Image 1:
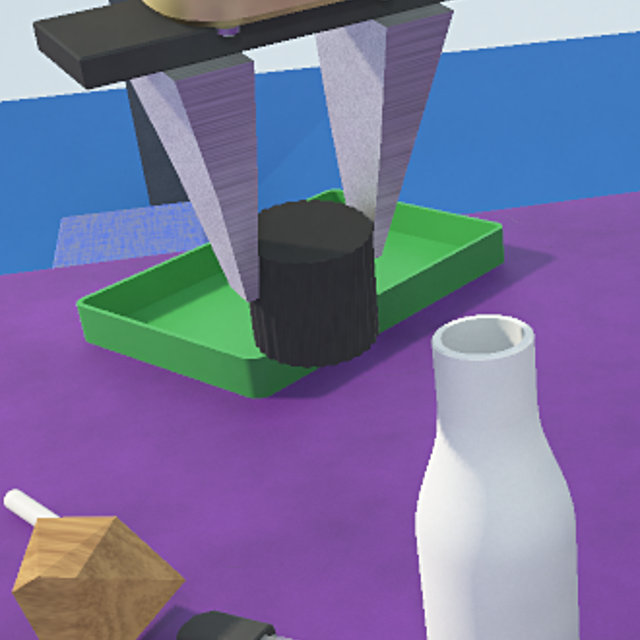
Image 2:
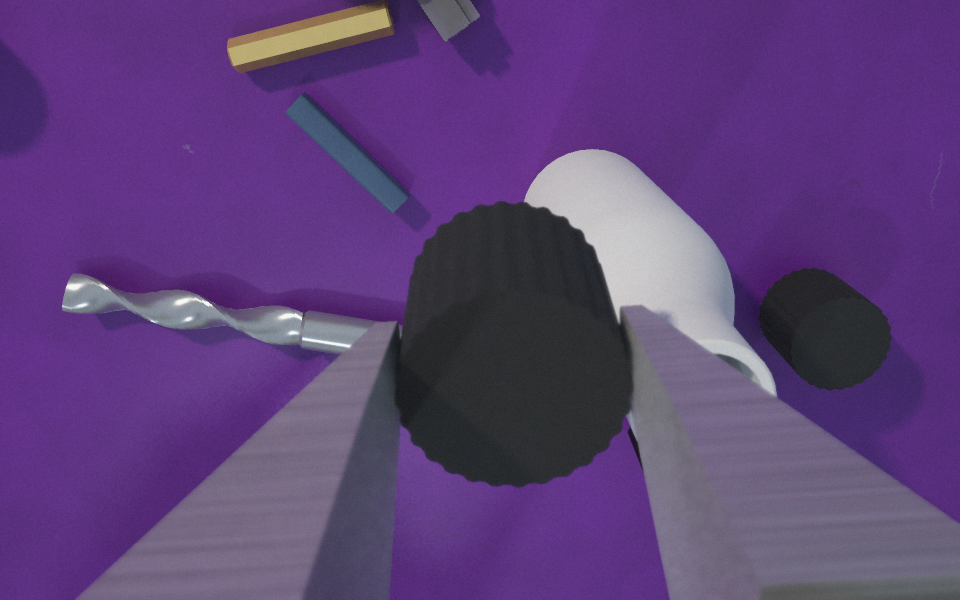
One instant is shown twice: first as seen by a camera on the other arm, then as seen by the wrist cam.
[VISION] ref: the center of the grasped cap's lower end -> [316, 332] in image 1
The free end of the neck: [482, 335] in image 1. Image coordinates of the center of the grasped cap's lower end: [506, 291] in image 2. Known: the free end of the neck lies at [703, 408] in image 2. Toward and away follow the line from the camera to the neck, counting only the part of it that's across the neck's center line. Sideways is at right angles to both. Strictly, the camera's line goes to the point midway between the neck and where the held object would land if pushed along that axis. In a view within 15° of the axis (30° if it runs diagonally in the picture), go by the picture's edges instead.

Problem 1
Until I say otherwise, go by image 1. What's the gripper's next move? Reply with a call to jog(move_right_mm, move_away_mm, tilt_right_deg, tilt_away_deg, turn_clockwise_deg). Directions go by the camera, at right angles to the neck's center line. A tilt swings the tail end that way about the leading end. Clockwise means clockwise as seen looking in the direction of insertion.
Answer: jog(38.4, -5.5, -2, 8, 0)
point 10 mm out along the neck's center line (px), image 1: [479, 296]
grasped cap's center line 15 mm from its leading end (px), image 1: [311, 276]
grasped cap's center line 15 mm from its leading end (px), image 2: [510, 344]
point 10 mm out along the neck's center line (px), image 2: [722, 439]
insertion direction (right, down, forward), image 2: [-0.03, -0.34, 0.94]
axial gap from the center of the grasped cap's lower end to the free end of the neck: 2.3 mm
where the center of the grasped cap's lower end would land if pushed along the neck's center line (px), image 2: [505, 286]
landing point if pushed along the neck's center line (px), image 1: [318, 341]
